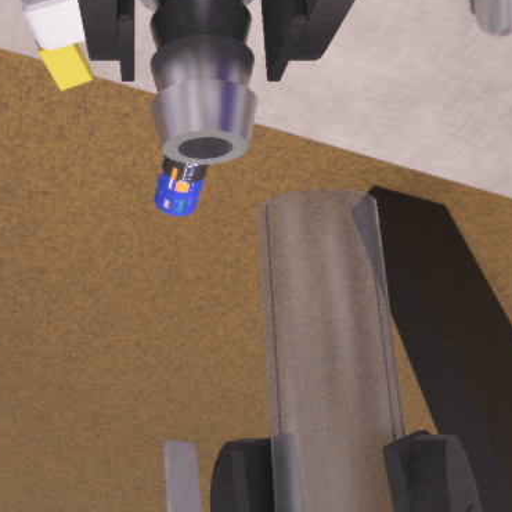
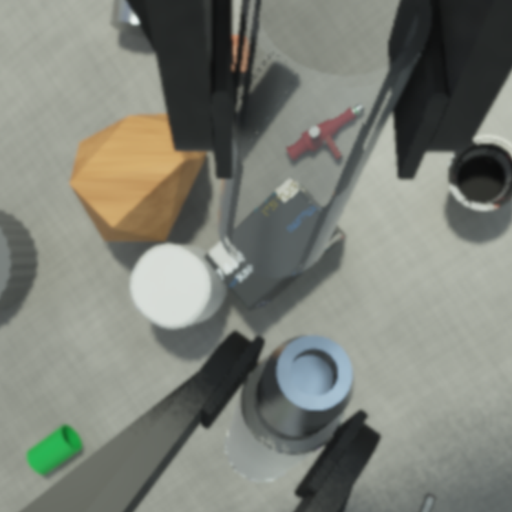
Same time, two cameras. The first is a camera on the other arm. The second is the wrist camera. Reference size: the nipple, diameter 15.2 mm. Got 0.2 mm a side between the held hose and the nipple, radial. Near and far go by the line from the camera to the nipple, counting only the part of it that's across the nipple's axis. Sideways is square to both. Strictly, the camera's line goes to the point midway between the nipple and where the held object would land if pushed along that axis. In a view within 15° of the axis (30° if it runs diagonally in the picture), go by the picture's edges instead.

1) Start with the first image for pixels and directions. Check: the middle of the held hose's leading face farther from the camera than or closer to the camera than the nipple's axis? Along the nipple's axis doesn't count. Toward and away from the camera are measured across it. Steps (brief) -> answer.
The first image: leading end at [315, 205], nipple at [205, 148]
The second image: leading end at [273, 224], nipple at [314, 372]
Let g be the gap along the axis, d the offset away from the first image's camera, and s the offset to the right in the first image
s ≈ 15.3 mm
In the first image it looks 9.9 mm out along the axis: 0.92 g + 0.39 d - 0.04 s = 9.9
In the second image it looks 15.1 mm out along the axis: 0.25 g + 0.94 d - 0.22 s = 15.1
Solving: g = 3.5 mm, d = 18.7 mm
Answer: farther

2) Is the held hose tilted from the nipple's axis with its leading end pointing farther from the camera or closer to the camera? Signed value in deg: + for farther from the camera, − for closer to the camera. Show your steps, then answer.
If it were straight, the held hose would be seen about 73° from end-on
It's seen about 74° from end-on
Its back end leans 74 - 73 = 1° farther from the camera, so its leading end points closer to the camera
Answer: -1

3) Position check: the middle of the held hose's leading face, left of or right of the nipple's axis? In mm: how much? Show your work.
Leading end at [315, 205], nipple at [205, 148]
Gap along the axis ≈ 3.5 mm
Pushed straight on, it lands at [312, 184]
Its miss has a component of 103.9 px right
Scale that way ≈ 6.8 px/mm
Offset = 103.9 / 6.8 = 15.3 mm
Answer: right, 15.3 mm

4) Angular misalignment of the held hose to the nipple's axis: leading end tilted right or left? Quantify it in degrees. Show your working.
Leading end at [315, 205]
30 mm back along its center line: [333, 406]
If it were straight, that would be at [336, 406]
The difference has a component of 2.7 px left
At about 7.31 px/mm, that's 2.7 / 7.31 = 0.4 mm
Its back end leans asin(0.4 / 30) = 1° that way, so its leading end points right
Answer: right, 1 degree
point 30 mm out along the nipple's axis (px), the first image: [214, 378]
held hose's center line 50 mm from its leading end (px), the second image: [332, 20]
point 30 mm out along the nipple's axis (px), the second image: [351, 321]
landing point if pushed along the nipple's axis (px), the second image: [271, 232]
